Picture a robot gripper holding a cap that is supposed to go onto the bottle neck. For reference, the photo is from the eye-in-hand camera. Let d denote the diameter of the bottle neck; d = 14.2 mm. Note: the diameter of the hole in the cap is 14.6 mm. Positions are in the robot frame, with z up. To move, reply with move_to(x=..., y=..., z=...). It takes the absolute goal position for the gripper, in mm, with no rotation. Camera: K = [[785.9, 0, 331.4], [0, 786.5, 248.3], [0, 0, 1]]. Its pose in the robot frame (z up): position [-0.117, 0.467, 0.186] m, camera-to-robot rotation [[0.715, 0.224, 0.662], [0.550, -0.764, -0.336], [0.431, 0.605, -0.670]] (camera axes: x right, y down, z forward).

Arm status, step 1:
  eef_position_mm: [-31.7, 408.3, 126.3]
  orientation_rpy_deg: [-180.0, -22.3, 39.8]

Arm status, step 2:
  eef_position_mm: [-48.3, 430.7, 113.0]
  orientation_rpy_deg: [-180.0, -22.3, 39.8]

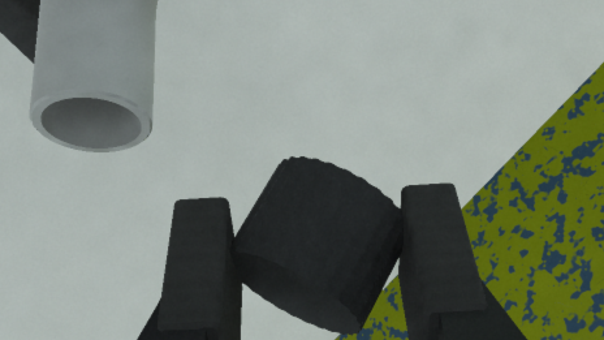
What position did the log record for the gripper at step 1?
[-31.7, 408.3, 126.3]

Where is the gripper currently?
[-48.3, 430.7, 113.0]

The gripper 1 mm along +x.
move_to(x=-47.3, y=430.7, z=113.0)
